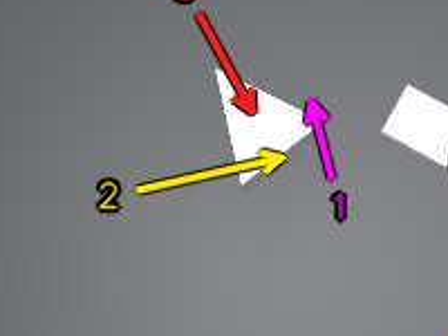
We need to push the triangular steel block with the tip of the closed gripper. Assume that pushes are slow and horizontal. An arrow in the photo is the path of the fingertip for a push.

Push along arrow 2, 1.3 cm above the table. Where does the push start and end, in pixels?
From (139, 189) to (281, 157)

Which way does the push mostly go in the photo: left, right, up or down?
right

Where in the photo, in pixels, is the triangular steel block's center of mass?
(261, 130)

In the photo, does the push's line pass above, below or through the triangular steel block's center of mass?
Below it

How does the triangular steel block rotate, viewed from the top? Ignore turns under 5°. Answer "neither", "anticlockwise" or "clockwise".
anticlockwise
